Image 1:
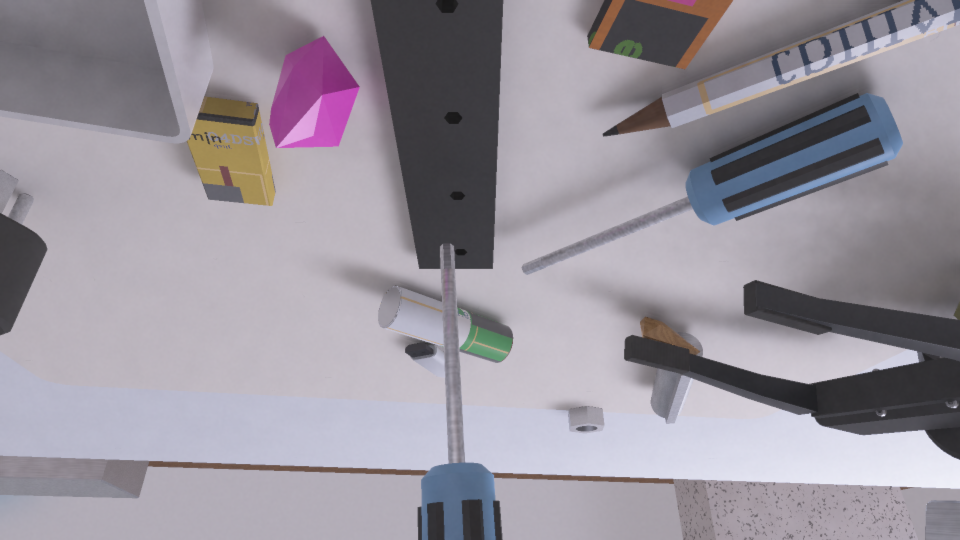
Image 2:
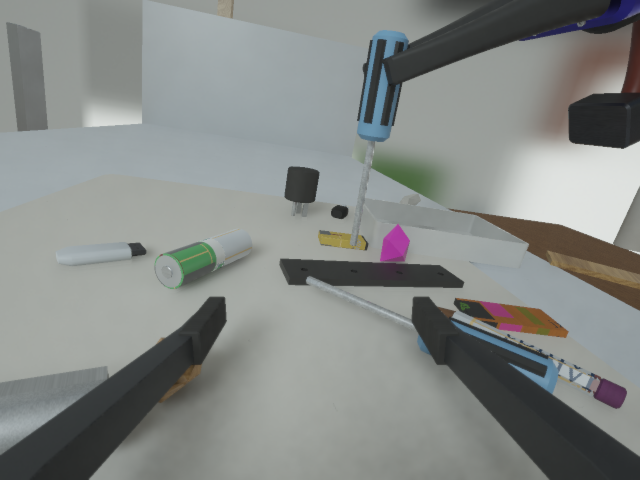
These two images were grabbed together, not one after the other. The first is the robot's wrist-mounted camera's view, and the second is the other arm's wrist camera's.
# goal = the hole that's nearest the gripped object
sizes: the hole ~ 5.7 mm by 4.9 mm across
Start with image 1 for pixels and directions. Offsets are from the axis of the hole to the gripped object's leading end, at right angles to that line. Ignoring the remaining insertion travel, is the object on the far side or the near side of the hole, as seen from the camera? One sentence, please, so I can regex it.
It is on the far side.
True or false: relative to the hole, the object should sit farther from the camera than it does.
False
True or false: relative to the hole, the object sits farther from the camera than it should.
True
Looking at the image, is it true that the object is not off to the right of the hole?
Yes
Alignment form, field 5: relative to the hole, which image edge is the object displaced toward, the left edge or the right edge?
Left edge
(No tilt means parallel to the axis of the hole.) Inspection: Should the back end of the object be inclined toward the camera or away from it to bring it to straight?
The back end should be inclined 3.1° toward the camera.
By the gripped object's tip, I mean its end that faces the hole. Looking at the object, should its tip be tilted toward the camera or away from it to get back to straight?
away
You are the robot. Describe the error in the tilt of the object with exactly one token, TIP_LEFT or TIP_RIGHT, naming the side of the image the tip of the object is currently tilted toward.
TIP_LEFT
